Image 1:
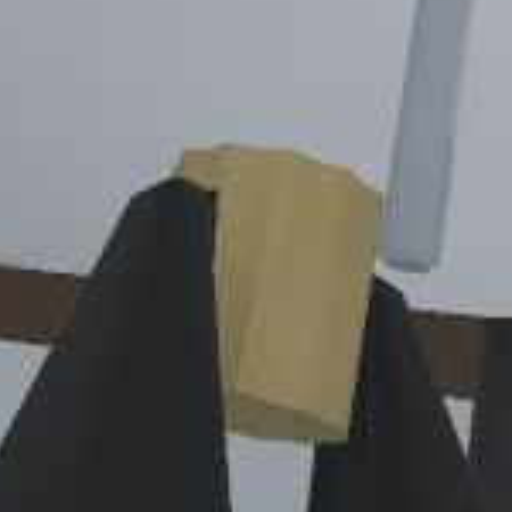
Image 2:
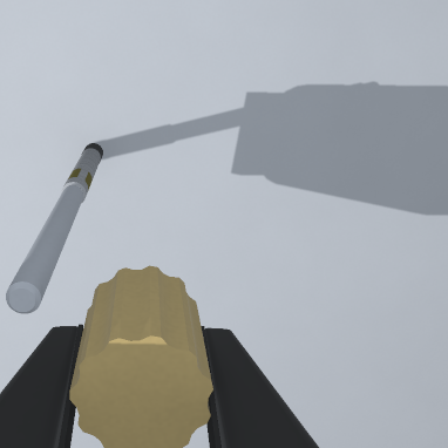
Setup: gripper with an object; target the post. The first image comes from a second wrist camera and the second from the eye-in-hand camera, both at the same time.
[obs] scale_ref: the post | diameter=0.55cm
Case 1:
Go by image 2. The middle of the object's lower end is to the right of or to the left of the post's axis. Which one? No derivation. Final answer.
right

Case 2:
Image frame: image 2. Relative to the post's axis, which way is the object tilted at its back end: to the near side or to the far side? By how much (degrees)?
0.0°

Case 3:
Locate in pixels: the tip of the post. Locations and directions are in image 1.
(407, 265)

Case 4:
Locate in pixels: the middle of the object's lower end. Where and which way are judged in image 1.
(278, 187)

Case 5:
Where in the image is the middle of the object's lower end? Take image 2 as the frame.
(142, 316)

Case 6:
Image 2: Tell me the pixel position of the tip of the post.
(22, 300)

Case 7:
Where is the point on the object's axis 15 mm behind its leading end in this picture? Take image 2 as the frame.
(141, 384)

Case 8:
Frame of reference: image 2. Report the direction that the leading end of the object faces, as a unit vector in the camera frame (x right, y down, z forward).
[0.01, -0.24, 0.97]

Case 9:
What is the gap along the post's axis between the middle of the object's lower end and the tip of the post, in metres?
0.000 m

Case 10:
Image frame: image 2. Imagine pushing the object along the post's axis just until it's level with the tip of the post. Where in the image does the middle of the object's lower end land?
(142, 315)

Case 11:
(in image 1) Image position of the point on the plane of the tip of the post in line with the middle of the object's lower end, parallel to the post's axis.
(278, 185)
